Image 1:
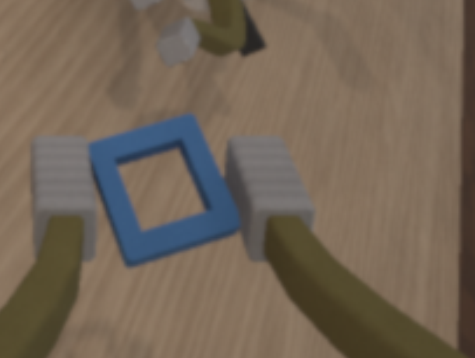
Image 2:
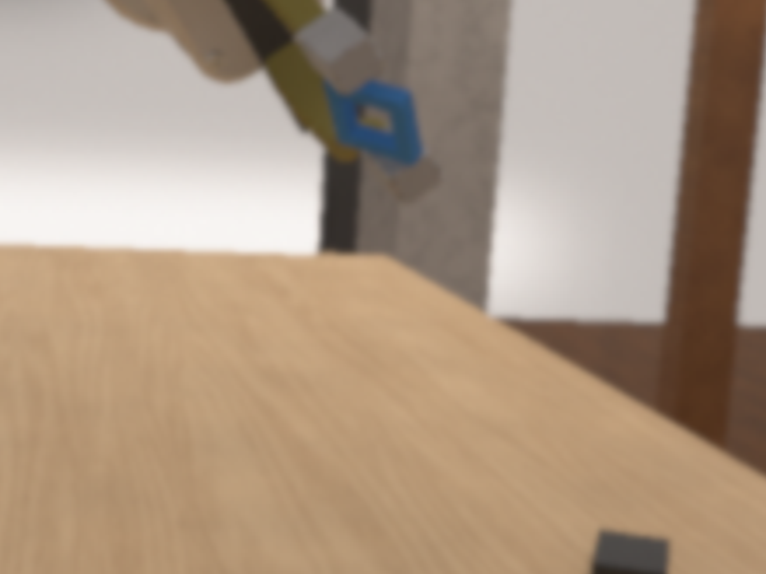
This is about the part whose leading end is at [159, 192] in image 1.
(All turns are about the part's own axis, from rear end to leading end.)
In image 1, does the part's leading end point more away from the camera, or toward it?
away
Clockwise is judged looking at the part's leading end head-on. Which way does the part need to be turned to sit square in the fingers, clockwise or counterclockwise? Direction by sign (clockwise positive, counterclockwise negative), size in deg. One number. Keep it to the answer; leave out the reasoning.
-16
